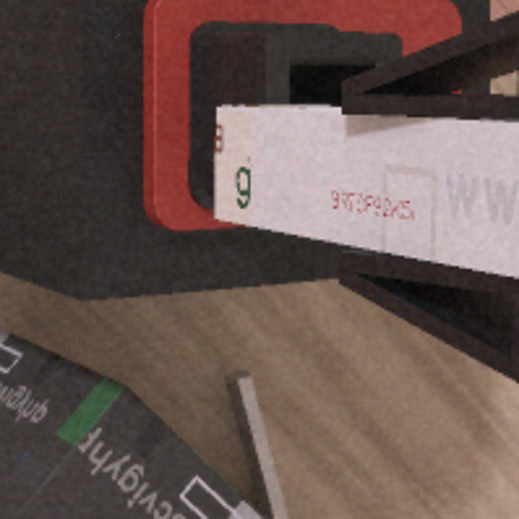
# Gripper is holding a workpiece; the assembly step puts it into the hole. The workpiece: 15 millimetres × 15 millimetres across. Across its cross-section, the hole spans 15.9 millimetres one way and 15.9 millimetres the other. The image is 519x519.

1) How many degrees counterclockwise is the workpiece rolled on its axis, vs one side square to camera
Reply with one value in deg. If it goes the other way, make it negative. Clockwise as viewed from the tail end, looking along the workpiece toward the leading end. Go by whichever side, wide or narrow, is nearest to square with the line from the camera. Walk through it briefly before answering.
Across its leading end, its midline runs from (261, 215) to (262, 105)
Square to the camera, that would run from (255, 215) to (268, 106)
So it's rolled about 7° counterclockwise
Final answer: 7

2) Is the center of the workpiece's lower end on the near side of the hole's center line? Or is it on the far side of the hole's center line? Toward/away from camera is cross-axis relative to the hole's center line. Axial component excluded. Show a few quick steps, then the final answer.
Leading end at (262, 160), hole at (337, 116)
Gap along the axis ≈ 9.7 mm
Pushed straight in, it lands at (225, 157)
Its miss has a component of 109.4 px to the near side
Scale that way ≈ 5.64 px/mm
Offset = 109.4 / 5.64 = 19.4 mm
Final answer: near side
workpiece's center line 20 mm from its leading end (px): (349, 171)
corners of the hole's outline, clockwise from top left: (293, 63), (378, 64), (378, 168), (293, 171)
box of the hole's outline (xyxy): [293, 63, 378, 171]
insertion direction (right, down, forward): [-0.39, 0.00, 0.92]
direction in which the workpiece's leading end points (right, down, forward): [-0.39, -0.01, 0.92]
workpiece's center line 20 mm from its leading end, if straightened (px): (349, 169)
